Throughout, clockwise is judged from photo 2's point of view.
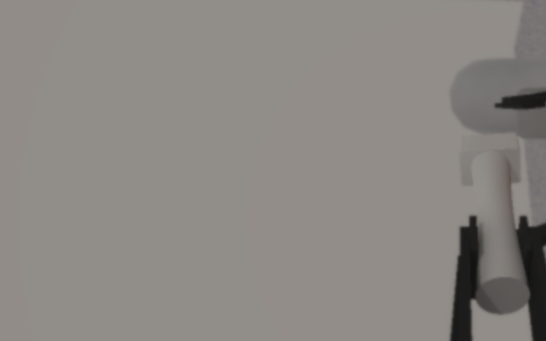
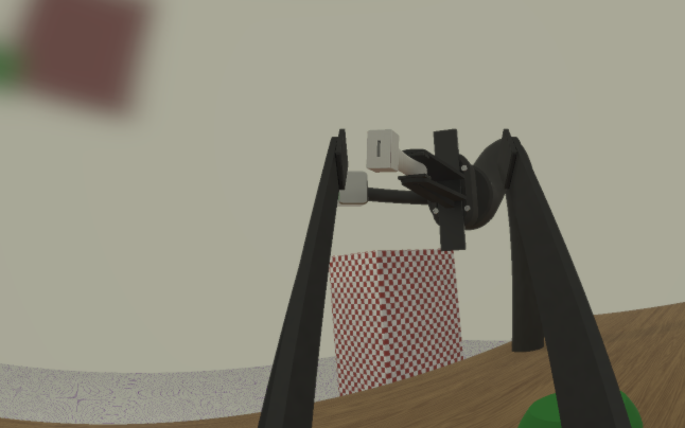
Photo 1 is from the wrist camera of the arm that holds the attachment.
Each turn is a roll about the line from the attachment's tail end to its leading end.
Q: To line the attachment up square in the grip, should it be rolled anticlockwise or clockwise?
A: anticlockwise
